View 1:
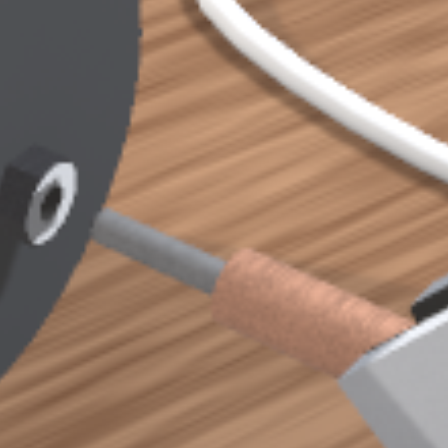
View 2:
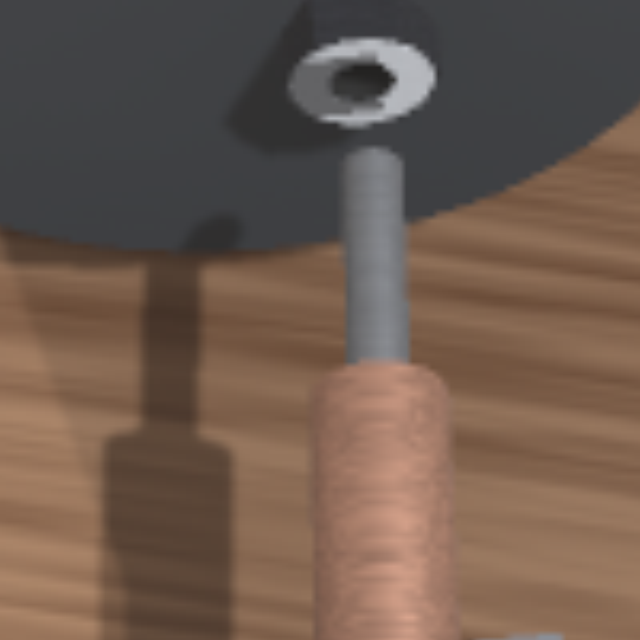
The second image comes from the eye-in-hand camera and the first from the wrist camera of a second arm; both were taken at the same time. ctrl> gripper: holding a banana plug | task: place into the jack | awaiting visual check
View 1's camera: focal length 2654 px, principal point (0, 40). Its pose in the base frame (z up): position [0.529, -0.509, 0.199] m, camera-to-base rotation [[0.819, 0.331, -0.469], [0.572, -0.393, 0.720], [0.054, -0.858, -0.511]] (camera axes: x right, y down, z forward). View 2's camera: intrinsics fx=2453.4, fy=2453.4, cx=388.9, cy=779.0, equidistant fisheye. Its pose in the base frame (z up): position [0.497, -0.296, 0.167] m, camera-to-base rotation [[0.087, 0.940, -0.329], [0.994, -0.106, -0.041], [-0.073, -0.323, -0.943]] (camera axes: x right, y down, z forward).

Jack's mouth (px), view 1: (51, 202)
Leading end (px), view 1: (98, 223)
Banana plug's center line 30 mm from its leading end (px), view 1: (329, 329)
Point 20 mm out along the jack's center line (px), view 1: (204, 269)
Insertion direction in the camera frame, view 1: [-0.82, -0.33, 0.47]
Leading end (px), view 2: (371, 158)
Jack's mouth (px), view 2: (361, 82)
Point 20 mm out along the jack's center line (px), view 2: (387, 339)
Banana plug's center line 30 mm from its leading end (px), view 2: (385, 570)
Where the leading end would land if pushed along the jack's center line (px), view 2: (364, 82)
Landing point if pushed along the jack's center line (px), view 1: (51, 203)
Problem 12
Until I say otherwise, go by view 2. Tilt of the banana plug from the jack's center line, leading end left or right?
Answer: Right
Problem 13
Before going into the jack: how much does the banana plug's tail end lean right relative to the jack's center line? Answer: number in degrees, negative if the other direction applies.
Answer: -3
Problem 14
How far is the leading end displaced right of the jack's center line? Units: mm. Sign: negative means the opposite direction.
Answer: 0
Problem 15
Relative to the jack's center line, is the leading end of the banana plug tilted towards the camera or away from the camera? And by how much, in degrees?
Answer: Away, 1 degree
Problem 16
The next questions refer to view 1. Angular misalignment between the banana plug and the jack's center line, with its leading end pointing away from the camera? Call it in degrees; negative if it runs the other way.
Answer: 3
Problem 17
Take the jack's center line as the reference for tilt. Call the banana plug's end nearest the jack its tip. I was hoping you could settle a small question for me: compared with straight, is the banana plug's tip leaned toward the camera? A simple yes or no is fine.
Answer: No
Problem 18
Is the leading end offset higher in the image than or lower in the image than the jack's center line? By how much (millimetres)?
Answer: 0 mm
